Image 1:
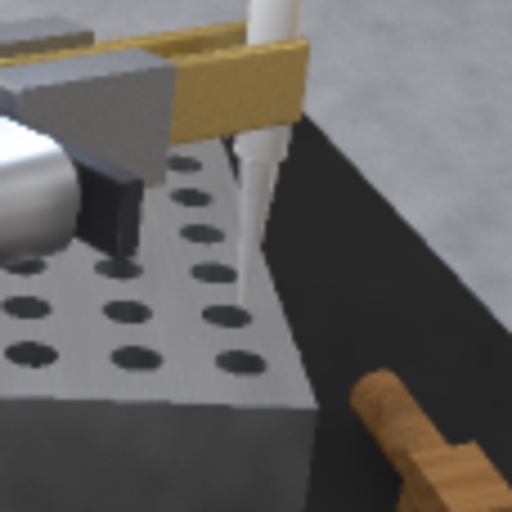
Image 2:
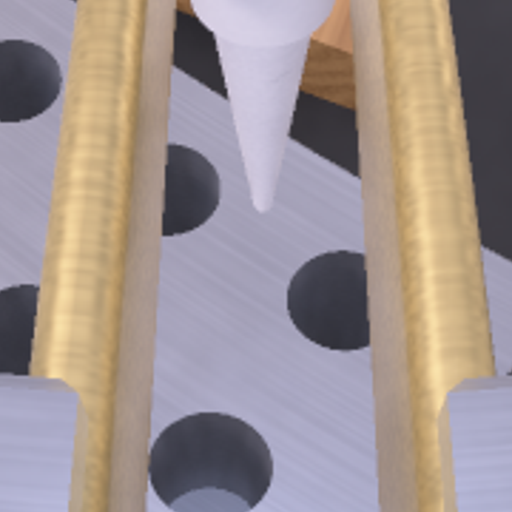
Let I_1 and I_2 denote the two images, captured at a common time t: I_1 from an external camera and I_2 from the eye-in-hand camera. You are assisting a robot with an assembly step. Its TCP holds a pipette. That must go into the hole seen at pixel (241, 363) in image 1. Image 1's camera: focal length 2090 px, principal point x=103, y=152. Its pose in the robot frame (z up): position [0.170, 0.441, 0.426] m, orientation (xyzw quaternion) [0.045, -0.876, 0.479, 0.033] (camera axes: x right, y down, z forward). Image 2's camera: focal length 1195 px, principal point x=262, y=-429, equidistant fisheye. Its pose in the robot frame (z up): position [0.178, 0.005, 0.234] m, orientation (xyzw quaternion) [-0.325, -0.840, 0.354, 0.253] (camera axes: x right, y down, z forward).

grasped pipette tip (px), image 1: x=242, y=305
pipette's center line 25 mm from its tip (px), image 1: x=252, y=218
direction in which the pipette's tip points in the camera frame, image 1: [-0.09, 0.94, 0.32]
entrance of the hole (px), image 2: x=344, y=299
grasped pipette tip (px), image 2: x=262, y=204
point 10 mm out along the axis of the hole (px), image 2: x=351, y=269
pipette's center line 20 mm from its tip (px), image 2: x=262, y=118
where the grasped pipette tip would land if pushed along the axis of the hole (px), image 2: x=259, y=239
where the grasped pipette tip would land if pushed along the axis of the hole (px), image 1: x=238, y=339
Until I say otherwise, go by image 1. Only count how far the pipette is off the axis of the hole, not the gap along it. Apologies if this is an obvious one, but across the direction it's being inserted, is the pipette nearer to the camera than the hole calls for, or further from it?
further
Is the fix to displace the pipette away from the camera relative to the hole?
No
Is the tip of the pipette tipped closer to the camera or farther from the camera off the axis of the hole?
closer
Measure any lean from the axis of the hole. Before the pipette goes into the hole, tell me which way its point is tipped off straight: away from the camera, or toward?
Toward
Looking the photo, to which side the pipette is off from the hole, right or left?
Left
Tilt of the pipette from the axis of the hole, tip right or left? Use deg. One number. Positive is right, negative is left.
0
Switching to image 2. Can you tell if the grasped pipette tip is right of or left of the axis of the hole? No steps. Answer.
left
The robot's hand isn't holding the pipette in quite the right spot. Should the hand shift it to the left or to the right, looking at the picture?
It should shift it to the right.
